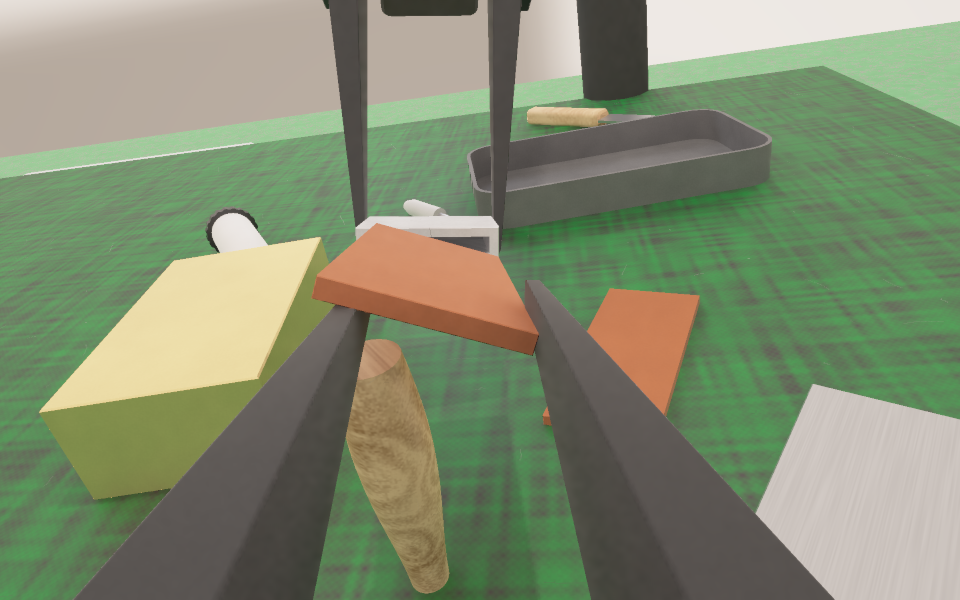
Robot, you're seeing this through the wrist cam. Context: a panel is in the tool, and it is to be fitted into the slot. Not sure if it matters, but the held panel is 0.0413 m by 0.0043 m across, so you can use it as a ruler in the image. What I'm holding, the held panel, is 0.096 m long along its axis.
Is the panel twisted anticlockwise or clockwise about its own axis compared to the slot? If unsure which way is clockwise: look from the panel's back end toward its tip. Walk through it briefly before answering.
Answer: Across its tip, its midline runs from (375, 229) to (496, 262)
Matched to the slot, that would run from (373, 246) to (498, 245)
So it's rolled about 16° clockwise
=> clockwise
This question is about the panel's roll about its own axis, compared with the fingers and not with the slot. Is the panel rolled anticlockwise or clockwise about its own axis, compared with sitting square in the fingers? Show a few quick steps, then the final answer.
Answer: Across its tip, its midline runs from (375, 229) to (496, 262)
Square in the fingers, that would run from (373, 246) to (498, 245)
So it's rolled about 16° clockwise
=> clockwise
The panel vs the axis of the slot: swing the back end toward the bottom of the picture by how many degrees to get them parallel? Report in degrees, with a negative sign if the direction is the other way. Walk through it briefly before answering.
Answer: Tip at (436, 246)
50 mm back along its center line: (432, 272)
If it were straight, that would be at (433, 273)
The difference has a component of 1.7 px toward the top of the picture
At about 3.91 px/mm, that's 1.7 / 3.91 = 0.4 mm
Its back end leans asin(0.4 / 50) = 0° that way
=> 0
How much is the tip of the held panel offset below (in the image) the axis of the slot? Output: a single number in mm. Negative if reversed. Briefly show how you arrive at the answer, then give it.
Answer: Tip at (436, 246), slot at (427, 245)
Gap along the axis ≈ 11.4 mm
Pushed straight in, it lands at (436, 241)
Its miss has a component of 4.1 px toward the top of the picture
Scale that way ≈ 2.86 px/mm
Offset = 4.1 / 2.86 = 1.4 mm
=> -1.4
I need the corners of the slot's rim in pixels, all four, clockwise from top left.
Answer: (365, 237), (489, 236), (489, 253), (366, 254)
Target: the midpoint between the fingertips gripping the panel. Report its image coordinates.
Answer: (448, 293)
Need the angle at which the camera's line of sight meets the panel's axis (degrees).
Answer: 8°
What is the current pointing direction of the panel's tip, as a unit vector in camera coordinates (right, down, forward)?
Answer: [-0.05, -0.22, 0.98]
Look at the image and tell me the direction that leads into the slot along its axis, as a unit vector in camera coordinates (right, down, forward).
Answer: [-0.05, -0.22, 0.97]
